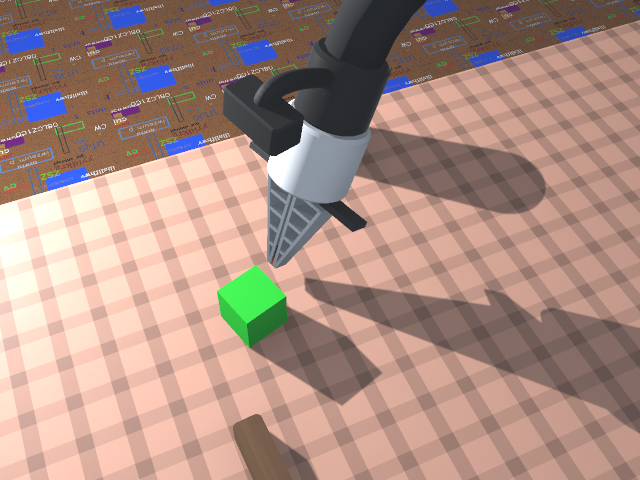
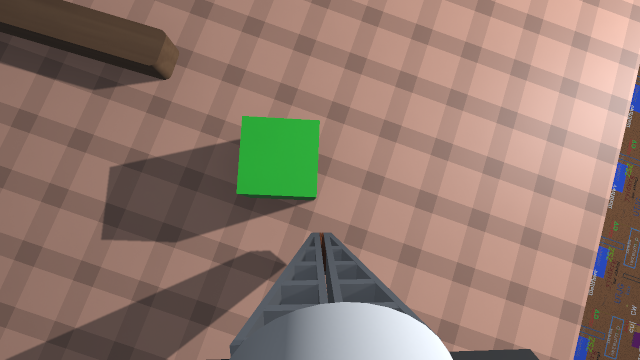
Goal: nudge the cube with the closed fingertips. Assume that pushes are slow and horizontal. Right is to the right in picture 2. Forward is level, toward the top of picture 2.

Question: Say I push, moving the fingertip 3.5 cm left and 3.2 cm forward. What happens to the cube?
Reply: It slides, and turns clockwise by about 20° (seen from above).

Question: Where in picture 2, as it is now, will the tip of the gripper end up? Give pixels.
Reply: [259, 185]
